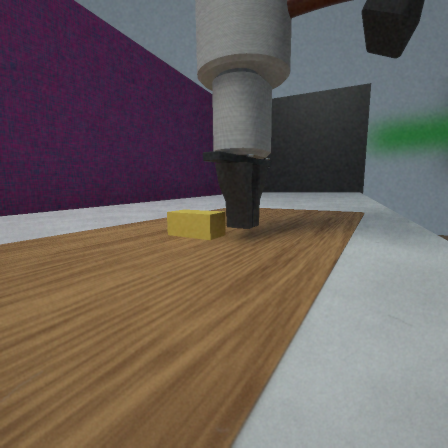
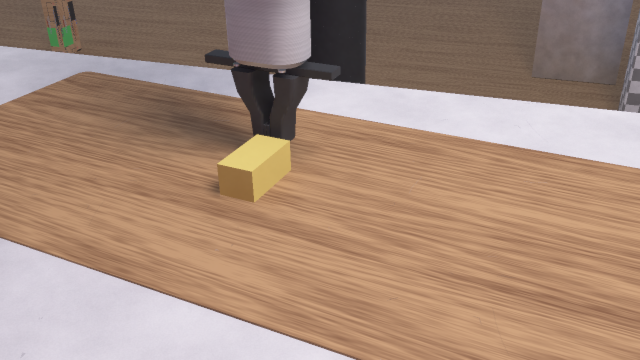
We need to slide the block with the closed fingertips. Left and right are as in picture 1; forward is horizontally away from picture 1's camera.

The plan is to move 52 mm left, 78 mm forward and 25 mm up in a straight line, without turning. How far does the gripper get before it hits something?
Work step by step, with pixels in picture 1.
Path of the gripper's tip: (243, 226) to (193, 194)
Height above the table: 10 mm to 35 mm
After 10 mm, a finger hits the block at (225, 221).
Answer: About 10 mm
